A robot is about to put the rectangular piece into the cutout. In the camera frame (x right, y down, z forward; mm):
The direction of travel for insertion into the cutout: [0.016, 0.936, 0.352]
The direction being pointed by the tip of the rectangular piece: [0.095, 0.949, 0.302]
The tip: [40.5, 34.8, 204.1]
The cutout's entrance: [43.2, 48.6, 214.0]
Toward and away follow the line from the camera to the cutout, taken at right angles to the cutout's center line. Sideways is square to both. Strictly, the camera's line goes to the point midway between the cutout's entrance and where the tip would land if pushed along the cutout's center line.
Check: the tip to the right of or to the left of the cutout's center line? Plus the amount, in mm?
Left, 1.4 mm
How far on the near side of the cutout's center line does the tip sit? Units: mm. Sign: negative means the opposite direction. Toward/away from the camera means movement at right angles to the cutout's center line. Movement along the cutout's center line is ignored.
4.8
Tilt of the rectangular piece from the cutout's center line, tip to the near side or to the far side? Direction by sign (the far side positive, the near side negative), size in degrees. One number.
-1.9
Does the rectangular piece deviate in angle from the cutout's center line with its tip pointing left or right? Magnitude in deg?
Right, 5.1°
